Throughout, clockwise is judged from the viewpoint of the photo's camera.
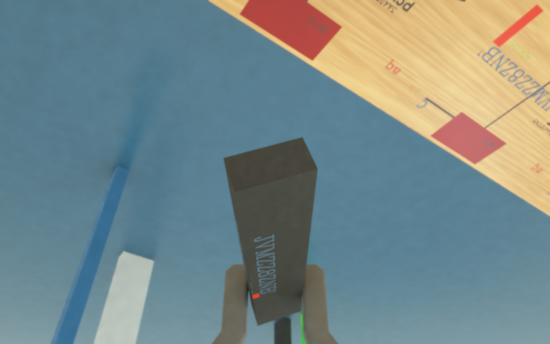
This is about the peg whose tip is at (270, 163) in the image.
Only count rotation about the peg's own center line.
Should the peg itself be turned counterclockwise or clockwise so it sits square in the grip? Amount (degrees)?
clockwise, 18°
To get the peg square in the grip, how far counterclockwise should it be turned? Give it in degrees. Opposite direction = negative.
-18
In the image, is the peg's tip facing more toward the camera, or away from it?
toward
